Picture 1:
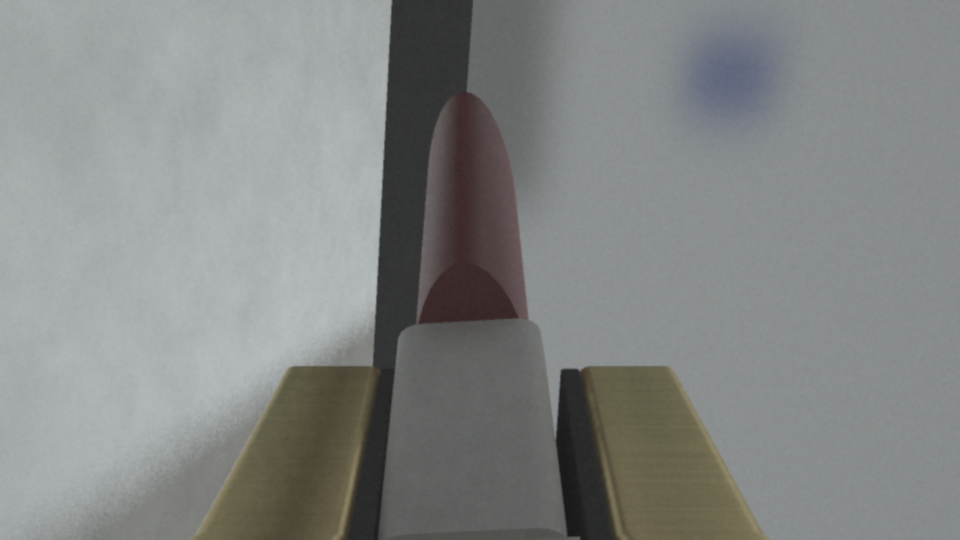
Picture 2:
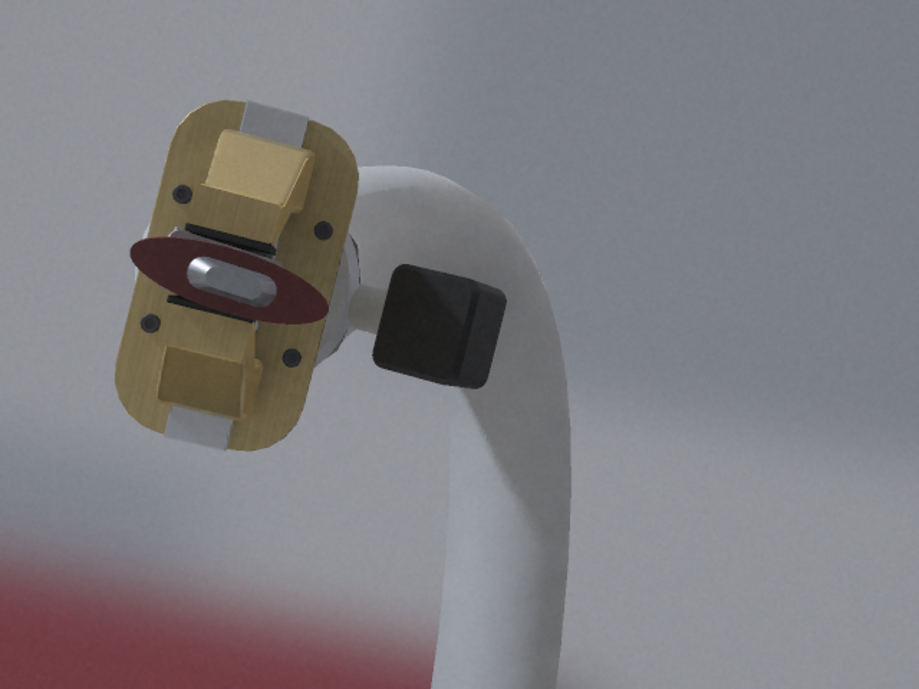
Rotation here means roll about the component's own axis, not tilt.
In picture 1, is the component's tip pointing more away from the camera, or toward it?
Away

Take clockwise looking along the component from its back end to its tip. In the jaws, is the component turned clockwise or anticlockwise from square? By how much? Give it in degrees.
3° anticlockwise

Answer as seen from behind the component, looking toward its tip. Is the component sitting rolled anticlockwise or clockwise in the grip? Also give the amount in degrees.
3° anticlockwise

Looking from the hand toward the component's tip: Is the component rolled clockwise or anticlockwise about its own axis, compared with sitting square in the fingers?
Anticlockwise
